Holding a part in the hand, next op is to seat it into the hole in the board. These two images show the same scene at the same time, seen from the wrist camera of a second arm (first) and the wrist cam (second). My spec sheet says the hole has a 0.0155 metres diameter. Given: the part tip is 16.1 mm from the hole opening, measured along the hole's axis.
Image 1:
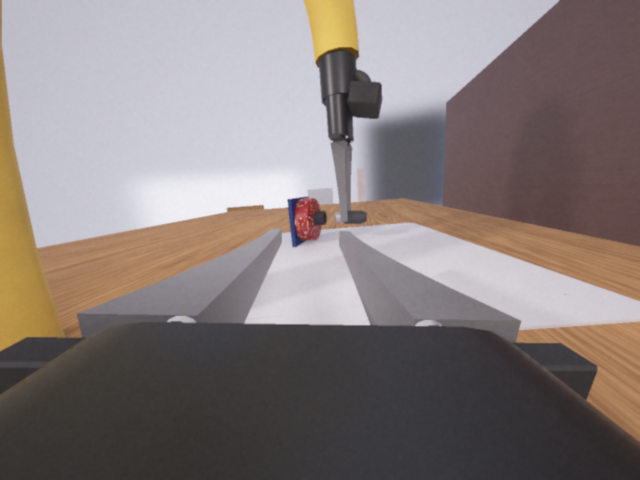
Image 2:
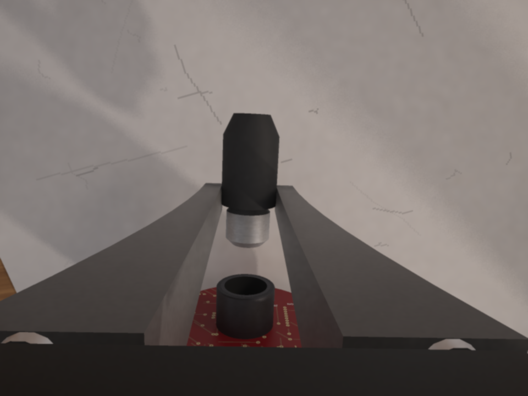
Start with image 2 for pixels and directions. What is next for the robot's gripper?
It's lined up and straight, so push it straight in.

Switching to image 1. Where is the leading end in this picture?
[335, 217]

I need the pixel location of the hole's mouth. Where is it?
[325, 217]

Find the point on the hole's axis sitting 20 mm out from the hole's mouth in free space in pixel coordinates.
[338, 217]

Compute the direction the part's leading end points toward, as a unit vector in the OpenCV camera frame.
[-0.95, -0.02, 0.32]

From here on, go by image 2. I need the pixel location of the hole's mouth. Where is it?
[245, 285]

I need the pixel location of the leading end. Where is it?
[247, 243]

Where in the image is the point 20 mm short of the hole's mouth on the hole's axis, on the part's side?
[247, 232]

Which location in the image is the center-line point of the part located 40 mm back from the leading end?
[251, 127]

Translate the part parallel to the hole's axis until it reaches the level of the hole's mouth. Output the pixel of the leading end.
[245, 285]

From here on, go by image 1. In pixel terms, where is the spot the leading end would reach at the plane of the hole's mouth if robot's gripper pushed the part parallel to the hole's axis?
[325, 217]

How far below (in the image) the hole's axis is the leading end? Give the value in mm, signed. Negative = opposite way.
0.0
